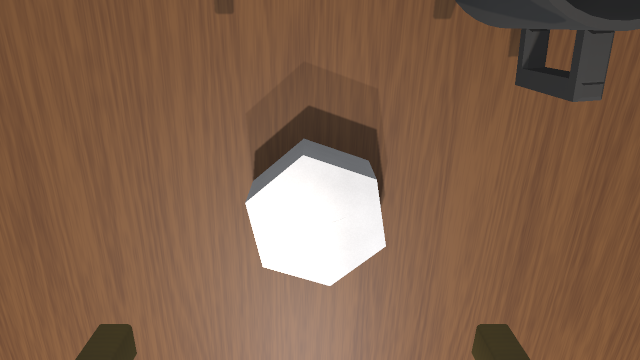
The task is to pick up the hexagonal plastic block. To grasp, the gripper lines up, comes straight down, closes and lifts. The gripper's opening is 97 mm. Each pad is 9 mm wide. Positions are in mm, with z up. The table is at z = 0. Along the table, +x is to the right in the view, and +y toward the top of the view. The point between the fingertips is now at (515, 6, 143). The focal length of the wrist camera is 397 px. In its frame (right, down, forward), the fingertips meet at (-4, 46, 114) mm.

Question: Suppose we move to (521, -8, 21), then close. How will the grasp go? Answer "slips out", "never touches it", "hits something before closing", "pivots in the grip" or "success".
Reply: success

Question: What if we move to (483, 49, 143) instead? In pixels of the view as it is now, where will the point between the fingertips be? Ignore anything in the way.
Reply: (173, 203)

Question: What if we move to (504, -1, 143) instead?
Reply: (266, 357)

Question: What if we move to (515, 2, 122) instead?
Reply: (307, 303)
